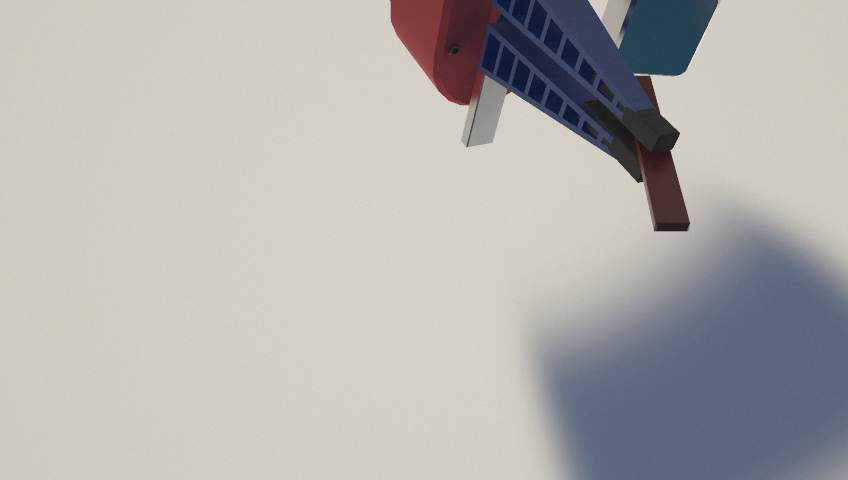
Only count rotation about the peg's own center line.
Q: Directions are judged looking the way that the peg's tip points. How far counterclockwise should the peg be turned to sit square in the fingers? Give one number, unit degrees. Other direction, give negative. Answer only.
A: 13.1
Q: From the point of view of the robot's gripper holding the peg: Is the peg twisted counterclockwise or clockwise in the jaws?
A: Clockwise
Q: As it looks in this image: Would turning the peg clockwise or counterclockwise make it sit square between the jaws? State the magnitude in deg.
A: Clockwise, 13.1°
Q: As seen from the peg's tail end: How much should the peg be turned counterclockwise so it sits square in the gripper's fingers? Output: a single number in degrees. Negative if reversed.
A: 13.1
